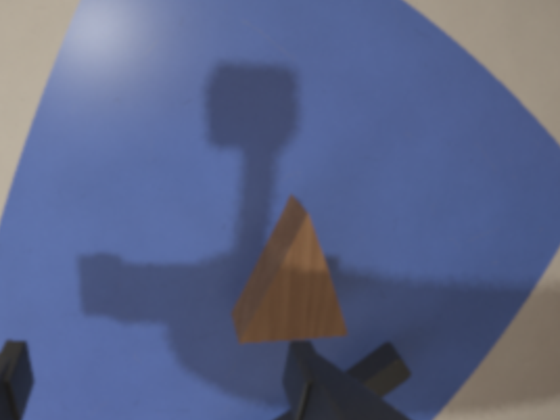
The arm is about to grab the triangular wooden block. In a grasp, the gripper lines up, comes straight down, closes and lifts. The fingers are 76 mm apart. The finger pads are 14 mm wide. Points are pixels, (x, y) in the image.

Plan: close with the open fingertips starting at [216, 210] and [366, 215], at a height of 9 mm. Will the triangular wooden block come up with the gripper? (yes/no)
yes
